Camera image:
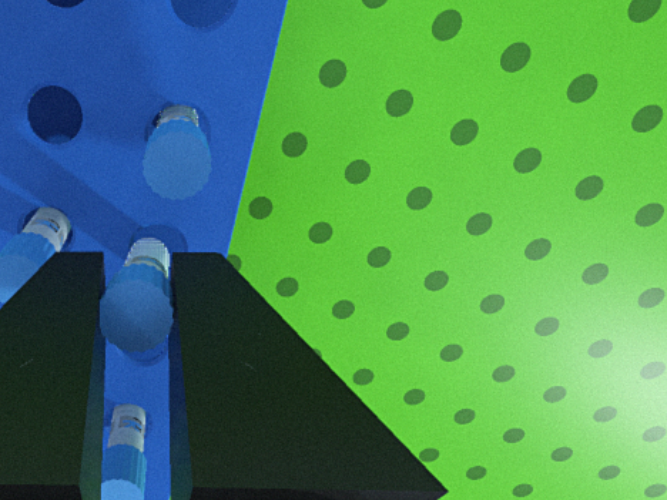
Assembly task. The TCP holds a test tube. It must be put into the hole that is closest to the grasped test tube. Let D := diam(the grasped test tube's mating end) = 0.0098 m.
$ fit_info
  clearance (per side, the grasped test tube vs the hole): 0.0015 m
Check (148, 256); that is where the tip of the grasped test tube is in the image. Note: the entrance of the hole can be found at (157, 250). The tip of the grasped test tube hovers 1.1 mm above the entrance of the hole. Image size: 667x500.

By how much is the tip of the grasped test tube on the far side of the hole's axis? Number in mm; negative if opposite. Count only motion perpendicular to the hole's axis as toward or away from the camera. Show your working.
Tip at (148, 256), hole at (157, 250)
Gap along the axis ≈ 1.1 mm
Pushed straight in, it lands at (149, 254)
Its miss has a component of 5.7 px farther from the camera
Scale that way ≈ 3.75 px/mm
Offset = 5.7 / 3.75 = 1.5 mm
So: 1.5
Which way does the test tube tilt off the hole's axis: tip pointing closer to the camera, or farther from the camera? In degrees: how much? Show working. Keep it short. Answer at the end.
If it were straight, the test tube would be seen about 23° from end-on
It's seen about 11° from end-on
Its back end leans 23 - 11 = 12° closer to the camera, so its tip points farther from the camera
So: Farther, 12 degrees
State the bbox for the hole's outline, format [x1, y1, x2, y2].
[132, 225, 183, 273]
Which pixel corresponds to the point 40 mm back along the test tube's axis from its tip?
(138, 300)
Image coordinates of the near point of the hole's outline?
(160, 225)
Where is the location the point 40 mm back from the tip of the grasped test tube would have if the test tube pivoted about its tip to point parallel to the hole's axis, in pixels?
(137, 343)
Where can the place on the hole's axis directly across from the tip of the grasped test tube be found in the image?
(157, 251)
